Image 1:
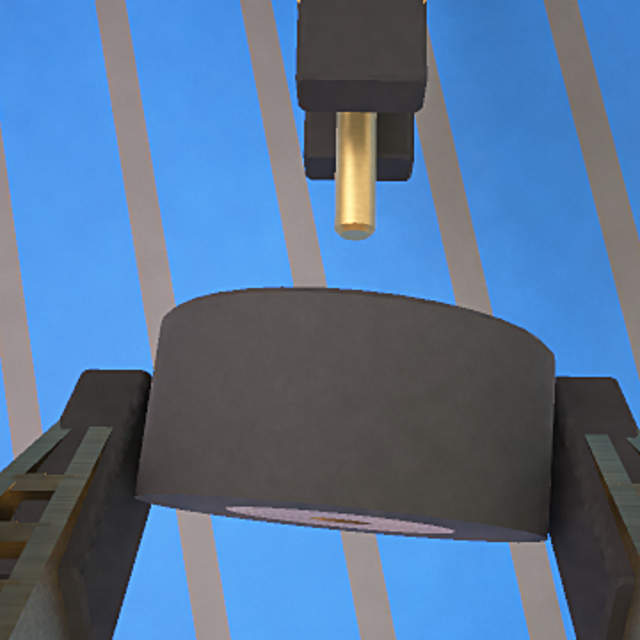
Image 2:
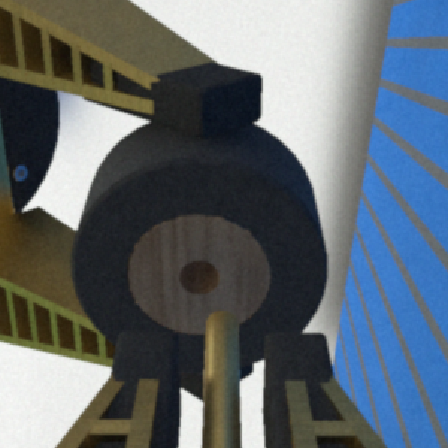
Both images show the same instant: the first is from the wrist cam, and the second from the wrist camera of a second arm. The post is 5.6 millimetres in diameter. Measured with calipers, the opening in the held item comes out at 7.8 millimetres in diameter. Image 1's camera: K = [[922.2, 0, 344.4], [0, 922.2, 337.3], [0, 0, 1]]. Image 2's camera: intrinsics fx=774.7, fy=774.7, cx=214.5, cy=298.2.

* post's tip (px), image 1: x=354, y=235
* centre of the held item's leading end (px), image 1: x=357, y=346
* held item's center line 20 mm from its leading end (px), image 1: x=341, y=504
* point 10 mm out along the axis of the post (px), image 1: x=353, y=305
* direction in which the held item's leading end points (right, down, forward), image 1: [0.10, -0.96, 0.25]
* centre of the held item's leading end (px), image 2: x=199, y=277
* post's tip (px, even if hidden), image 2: x=222, y=321
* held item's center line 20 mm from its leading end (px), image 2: x=201, y=226
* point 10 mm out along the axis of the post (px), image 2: x=222, y=293
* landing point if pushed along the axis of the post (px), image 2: x=196, y=324
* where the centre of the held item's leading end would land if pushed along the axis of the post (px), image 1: x=358, y=223
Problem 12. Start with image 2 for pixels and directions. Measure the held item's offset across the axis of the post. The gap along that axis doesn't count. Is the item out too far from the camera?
Yes
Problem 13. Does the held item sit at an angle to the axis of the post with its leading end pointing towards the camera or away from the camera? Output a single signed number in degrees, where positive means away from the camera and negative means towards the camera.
5
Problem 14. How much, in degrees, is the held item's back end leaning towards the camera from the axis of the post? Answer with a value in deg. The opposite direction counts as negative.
5
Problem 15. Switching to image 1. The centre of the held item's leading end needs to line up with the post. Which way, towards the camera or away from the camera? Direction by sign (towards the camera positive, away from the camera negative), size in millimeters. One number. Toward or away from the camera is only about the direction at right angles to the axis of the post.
-4.5
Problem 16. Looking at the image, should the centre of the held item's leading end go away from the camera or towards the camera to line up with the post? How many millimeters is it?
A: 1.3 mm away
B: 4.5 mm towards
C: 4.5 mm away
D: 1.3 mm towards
C
